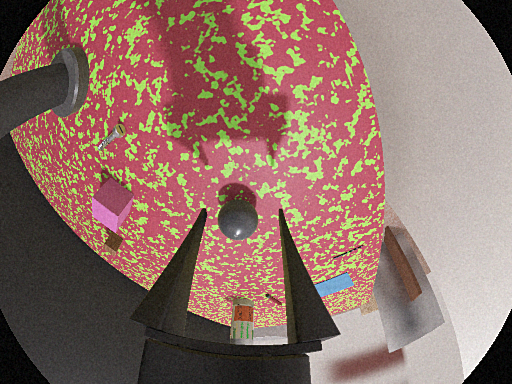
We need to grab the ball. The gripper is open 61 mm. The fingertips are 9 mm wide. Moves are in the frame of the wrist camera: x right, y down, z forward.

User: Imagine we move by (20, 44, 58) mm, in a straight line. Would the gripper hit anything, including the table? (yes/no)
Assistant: yes

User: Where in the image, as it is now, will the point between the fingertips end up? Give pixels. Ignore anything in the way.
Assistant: (262, 242)

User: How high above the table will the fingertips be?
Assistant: 27 mm

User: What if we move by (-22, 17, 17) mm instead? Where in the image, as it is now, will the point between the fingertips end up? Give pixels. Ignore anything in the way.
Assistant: (220, 227)

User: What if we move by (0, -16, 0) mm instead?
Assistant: (241, 193)

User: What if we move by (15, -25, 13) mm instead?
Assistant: (259, 182)
